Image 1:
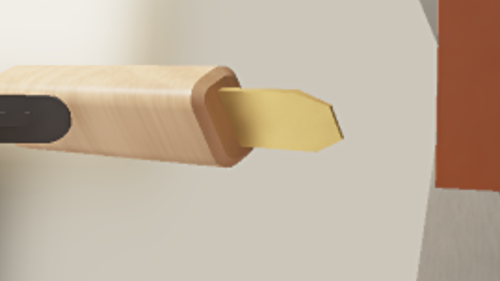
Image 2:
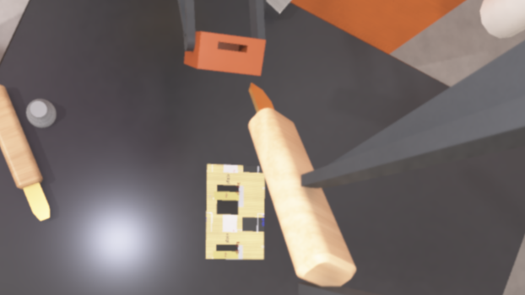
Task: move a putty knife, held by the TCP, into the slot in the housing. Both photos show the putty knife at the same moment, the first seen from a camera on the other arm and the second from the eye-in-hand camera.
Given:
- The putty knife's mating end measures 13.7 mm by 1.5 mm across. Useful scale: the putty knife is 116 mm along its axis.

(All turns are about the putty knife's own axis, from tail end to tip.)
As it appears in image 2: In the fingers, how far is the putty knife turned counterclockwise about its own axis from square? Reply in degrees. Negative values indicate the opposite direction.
-27.2
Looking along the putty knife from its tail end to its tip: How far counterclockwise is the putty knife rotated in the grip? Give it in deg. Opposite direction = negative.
-27.2
